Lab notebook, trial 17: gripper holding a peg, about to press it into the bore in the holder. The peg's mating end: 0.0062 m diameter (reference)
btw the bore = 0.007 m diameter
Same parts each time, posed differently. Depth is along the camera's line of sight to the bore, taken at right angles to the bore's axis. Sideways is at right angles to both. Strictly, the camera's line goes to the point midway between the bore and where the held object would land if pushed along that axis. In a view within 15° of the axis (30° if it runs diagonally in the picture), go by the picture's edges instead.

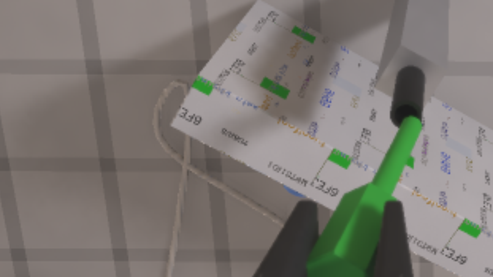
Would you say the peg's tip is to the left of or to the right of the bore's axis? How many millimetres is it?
Right, 2.1 mm
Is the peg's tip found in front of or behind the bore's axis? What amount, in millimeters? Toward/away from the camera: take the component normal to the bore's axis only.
Behind, 2.8 mm
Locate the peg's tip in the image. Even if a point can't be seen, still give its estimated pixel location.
[412, 125]
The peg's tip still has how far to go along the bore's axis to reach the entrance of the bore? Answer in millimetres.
0.9 mm

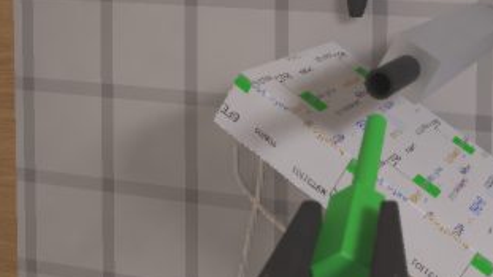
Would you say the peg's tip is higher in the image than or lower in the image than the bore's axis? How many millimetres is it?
Lower, 9.5 mm
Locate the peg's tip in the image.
[376, 123]
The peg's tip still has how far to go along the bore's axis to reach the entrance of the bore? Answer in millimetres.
5.0 mm
